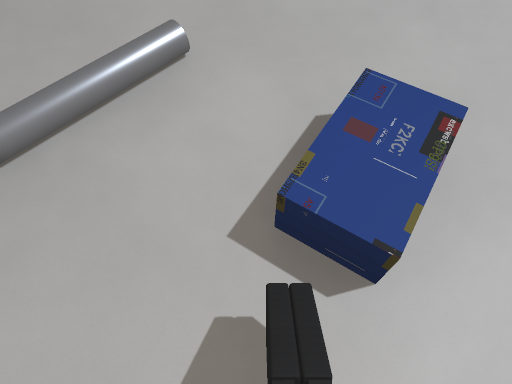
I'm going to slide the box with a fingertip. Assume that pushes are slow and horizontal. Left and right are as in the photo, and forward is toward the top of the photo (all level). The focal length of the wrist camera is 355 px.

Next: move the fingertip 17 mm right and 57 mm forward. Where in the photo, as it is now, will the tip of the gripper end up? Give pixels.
(321, 169)

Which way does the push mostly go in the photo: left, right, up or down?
up

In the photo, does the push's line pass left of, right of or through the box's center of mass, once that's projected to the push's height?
Left of it

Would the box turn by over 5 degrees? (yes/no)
yes
